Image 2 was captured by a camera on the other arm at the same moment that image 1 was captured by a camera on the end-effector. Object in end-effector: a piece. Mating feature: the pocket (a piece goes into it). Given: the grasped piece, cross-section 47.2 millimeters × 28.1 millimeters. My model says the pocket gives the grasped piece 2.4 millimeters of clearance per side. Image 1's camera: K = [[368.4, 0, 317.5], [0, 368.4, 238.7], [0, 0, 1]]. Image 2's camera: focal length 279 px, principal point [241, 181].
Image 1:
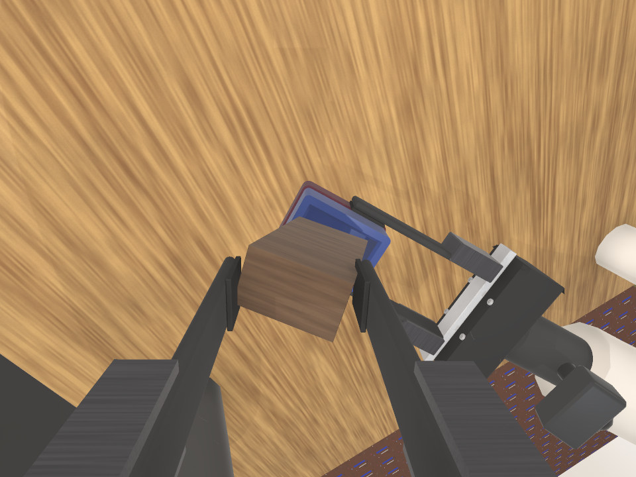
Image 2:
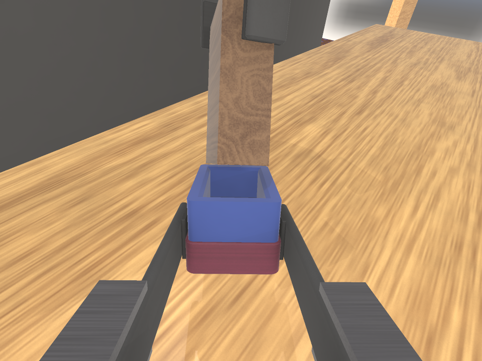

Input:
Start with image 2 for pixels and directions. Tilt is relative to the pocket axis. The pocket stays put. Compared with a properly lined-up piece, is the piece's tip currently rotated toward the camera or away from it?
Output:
The tip is rotated 15° toward the camera.

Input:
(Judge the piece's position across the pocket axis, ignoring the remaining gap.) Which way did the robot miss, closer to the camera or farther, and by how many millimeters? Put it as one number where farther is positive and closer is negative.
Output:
+5.0 mm

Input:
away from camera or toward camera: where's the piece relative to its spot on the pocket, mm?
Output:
away from camera, 5.0 mm
